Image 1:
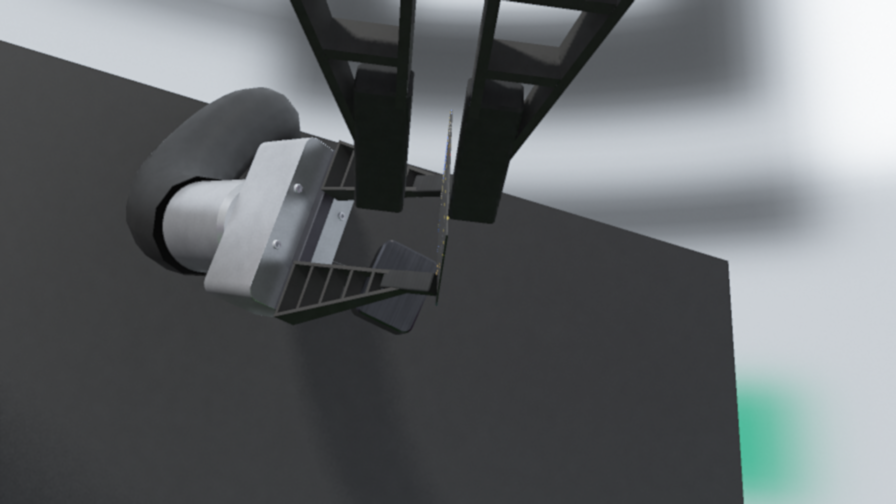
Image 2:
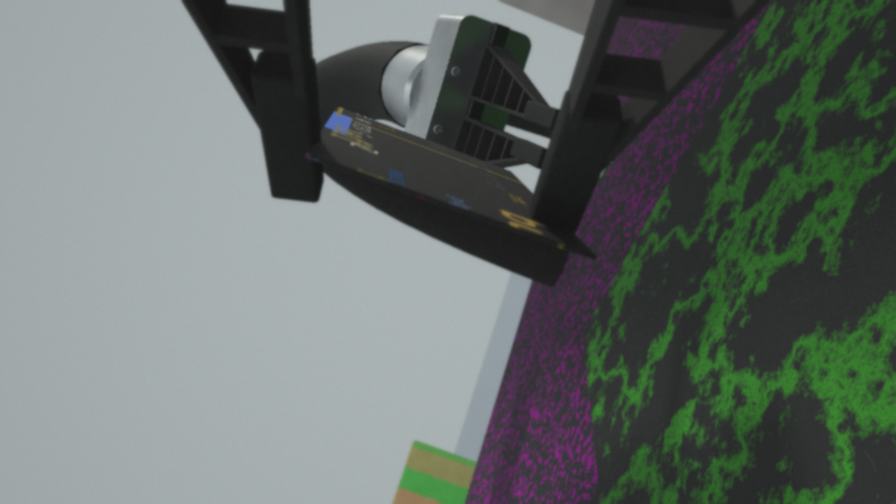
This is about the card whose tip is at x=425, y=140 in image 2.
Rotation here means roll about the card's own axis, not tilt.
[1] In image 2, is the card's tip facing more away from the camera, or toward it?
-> Away
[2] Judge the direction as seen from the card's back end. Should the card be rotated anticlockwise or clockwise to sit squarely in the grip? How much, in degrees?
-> 14° anticlockwise
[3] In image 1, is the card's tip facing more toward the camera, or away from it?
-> Toward
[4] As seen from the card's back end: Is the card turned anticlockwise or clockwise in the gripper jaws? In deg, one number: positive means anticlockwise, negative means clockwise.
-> -14
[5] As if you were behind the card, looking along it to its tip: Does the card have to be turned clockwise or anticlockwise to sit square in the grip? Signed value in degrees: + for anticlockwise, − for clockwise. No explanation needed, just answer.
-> +14
